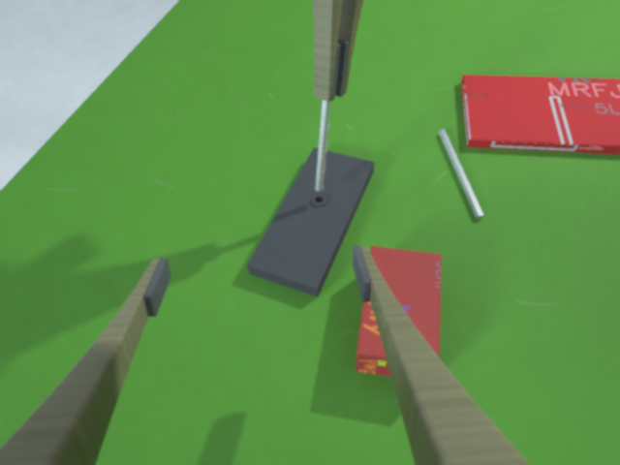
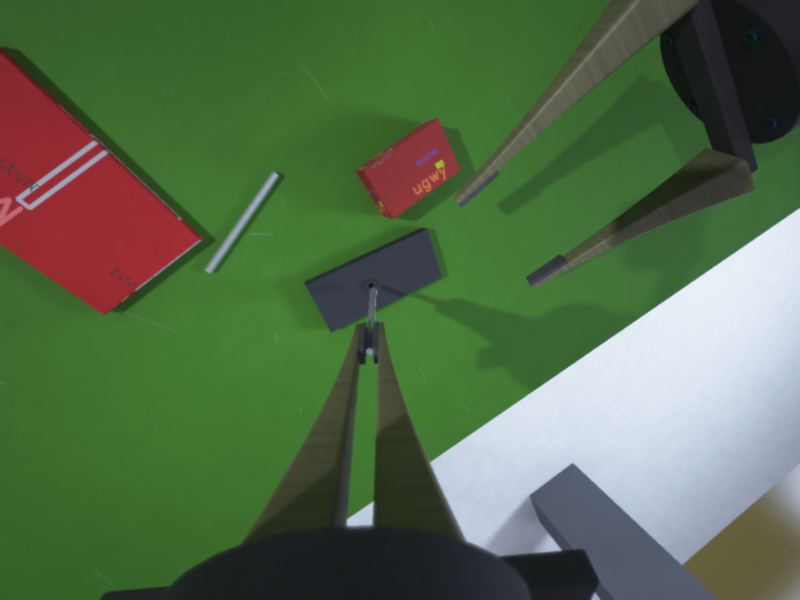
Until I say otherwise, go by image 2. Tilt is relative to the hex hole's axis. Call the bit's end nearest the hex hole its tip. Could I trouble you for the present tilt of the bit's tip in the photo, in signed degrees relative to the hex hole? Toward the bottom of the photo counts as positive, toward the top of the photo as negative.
-6.2°
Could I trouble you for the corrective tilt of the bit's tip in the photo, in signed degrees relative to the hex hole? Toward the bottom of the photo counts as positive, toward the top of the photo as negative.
+6.2°
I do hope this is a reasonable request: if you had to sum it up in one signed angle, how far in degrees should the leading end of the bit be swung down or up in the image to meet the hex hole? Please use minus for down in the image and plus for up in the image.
-6.2°
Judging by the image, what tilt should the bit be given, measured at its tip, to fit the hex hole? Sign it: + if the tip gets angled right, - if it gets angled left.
-17.6°
